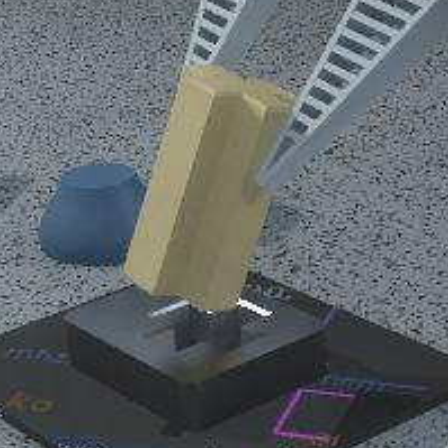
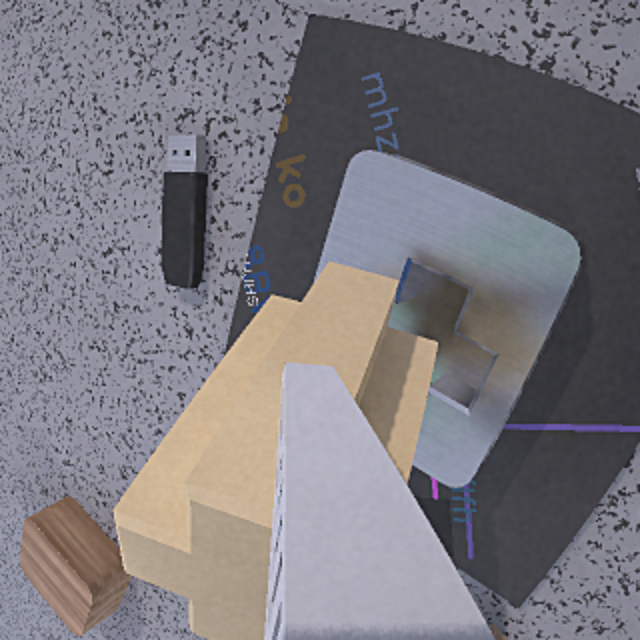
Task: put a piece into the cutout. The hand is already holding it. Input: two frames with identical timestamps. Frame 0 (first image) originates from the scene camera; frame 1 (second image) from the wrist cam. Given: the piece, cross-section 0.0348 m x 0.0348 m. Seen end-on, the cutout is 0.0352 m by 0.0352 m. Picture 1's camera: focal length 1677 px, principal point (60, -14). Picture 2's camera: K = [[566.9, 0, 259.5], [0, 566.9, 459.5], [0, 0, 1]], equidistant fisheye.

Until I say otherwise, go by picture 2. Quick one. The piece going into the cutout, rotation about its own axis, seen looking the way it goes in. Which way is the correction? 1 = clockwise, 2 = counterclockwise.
1

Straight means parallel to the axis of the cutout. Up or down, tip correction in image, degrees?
Down 21°

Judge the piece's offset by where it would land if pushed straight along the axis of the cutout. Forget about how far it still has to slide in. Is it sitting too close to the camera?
No

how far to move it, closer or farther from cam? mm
closer, 5 mm

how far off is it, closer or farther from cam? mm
farther, 5 mm

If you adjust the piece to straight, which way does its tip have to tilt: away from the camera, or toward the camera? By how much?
Toward the camera, 3 degrees

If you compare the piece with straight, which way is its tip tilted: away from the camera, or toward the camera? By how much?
Away from the camera, 3 degrees

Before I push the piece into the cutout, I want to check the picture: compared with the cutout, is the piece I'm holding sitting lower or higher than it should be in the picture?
higher

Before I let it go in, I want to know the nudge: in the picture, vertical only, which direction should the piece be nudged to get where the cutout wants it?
Down

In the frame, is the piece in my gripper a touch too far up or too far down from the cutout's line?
up
